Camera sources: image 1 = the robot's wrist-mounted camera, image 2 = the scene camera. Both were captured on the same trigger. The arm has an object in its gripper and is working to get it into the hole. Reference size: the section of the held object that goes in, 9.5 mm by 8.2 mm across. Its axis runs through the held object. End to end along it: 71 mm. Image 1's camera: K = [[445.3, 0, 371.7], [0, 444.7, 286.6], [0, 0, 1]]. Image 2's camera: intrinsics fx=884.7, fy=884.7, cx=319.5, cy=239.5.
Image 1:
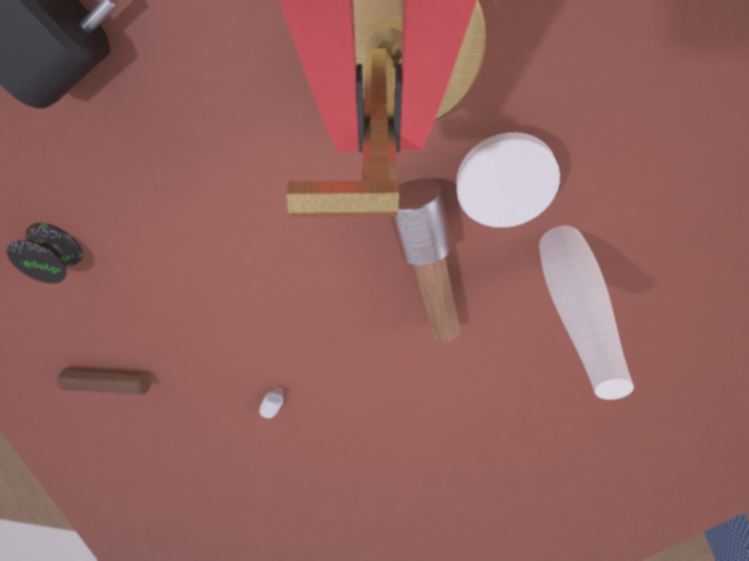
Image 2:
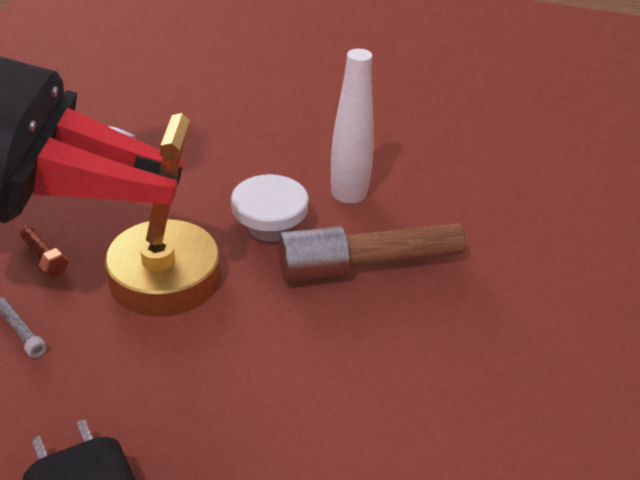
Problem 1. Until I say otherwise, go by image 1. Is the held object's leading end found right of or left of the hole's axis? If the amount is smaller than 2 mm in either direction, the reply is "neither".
left

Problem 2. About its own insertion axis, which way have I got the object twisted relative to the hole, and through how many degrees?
Counterclockwise, through 4 degrees.

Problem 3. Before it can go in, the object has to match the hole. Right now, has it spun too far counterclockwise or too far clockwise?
counterclockwise

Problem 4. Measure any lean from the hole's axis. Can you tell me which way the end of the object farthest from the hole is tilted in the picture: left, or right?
Right

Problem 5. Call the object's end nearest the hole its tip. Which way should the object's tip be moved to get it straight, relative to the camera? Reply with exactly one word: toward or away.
away
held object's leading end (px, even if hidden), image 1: (378, 59)
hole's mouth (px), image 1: (388, 54)
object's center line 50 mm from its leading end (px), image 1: (379, 157)
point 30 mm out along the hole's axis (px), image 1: (382, 83)
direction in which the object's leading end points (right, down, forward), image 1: [0.01, -0.83, 0.56]
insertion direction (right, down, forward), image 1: [0.09, -0.68, 0.73]
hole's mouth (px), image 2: (157, 247)
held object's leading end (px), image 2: (154, 240)
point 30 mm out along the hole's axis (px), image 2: (152, 199)
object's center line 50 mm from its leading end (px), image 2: (172, 156)
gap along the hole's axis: 6.9 mm
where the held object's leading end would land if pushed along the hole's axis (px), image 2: (155, 251)
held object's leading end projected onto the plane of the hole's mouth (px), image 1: (380, 53)
